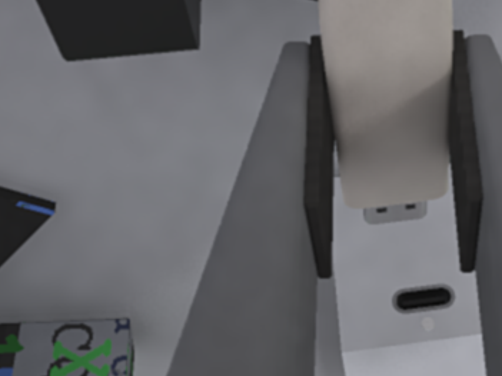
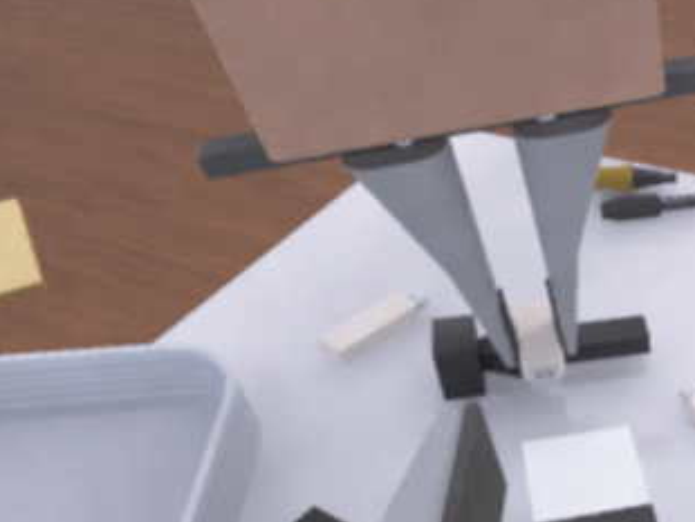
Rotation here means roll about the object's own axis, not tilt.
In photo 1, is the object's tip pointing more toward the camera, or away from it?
away

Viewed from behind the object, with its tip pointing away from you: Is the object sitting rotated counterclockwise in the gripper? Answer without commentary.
yes

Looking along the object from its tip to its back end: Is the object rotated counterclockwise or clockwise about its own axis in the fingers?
clockwise
